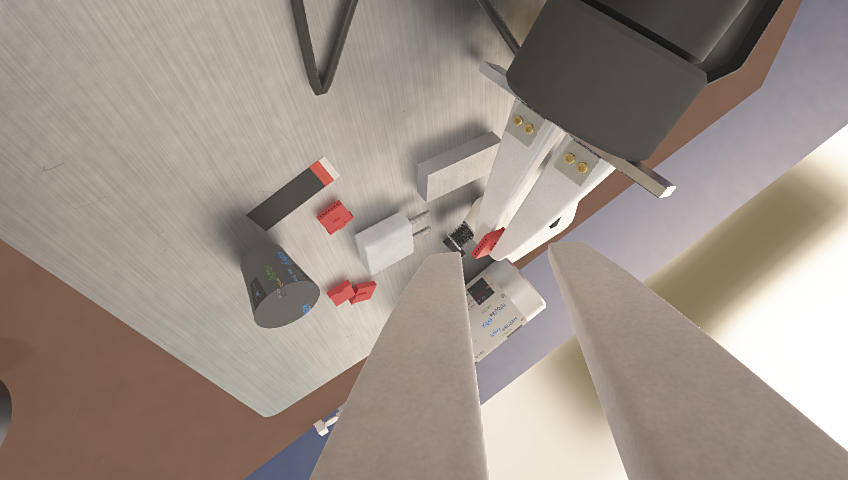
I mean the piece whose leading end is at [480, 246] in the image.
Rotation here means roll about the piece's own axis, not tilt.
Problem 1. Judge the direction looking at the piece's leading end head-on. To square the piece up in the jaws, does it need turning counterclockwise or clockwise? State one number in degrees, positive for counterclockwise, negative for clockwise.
6.5
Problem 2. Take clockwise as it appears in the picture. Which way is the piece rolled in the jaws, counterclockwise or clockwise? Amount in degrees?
clockwise, 6.5°
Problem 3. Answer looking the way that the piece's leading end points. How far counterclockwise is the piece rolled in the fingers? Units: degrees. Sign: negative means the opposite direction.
6.5
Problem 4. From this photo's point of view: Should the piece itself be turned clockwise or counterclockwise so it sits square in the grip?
counterclockwise
